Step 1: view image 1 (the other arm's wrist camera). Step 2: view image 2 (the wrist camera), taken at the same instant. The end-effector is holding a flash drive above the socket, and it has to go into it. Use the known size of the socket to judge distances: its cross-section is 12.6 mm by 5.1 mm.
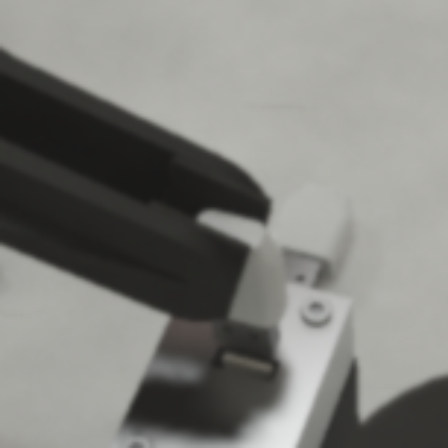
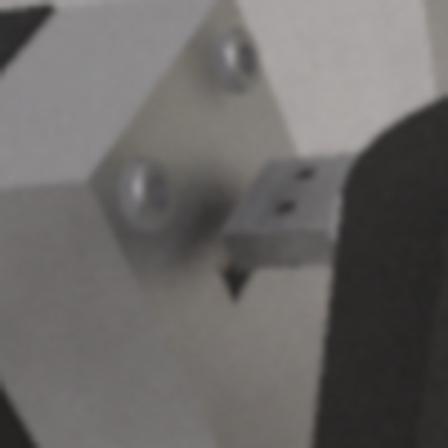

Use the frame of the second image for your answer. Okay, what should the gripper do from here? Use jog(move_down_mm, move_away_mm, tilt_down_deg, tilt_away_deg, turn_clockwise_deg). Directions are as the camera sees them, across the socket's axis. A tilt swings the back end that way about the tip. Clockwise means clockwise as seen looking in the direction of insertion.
jog(2.8, 2.9, -1, 0, -1)
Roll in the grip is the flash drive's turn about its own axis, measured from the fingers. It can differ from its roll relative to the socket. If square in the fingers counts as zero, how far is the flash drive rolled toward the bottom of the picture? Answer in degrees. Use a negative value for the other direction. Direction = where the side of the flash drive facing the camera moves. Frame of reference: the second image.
0
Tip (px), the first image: (248, 340)
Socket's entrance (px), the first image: (245, 363)
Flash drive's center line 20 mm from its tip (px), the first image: (237, 275)
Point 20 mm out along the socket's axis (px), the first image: (235, 300)
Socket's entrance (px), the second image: (248, 243)
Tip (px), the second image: (249, 214)
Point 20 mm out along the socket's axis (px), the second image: (442, 230)
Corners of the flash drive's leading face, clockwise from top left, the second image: (264, 158), (279, 196), (234, 272), (217, 233)
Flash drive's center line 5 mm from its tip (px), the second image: (297, 210)
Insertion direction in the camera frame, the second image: [-0.92, 0.07, 0.38]
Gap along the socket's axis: 1.9 mm
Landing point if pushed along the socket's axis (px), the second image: (231, 215)
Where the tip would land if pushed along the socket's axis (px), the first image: (249, 345)
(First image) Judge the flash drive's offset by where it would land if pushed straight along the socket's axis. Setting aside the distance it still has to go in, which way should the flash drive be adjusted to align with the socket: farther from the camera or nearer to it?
Nearer
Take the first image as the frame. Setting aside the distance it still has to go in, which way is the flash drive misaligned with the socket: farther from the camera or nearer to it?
Farther
